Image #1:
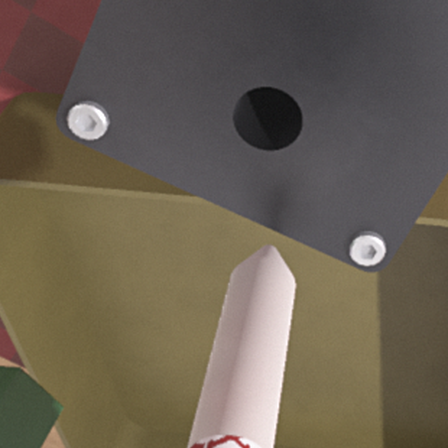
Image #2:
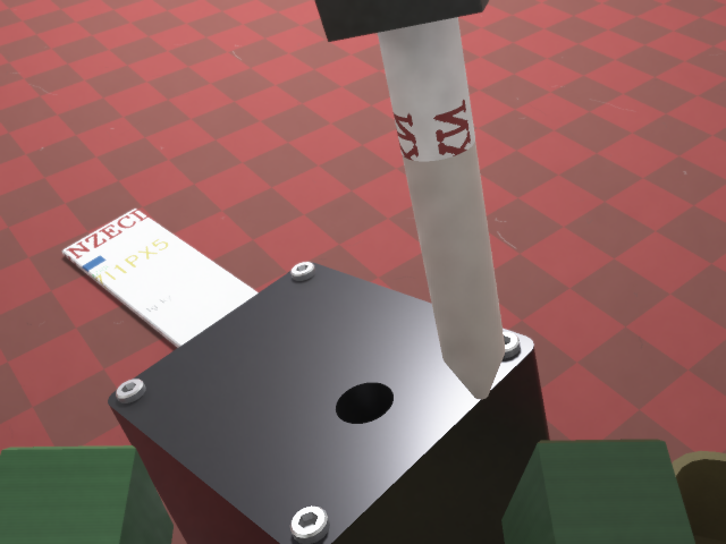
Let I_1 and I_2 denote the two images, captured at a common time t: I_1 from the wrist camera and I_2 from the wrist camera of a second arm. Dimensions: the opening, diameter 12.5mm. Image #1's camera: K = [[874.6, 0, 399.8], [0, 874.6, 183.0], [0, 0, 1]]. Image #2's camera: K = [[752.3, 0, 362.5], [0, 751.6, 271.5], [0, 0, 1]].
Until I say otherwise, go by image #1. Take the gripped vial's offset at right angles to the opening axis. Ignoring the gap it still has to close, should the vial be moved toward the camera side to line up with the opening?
Yes
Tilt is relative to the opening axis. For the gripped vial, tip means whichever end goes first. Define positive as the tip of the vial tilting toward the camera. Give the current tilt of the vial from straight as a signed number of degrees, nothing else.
1.7
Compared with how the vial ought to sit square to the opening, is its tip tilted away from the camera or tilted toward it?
Toward it
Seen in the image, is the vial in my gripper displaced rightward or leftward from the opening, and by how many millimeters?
Rightward, 6.4 mm
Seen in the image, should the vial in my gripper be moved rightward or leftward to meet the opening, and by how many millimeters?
Leftward, 6.4 mm
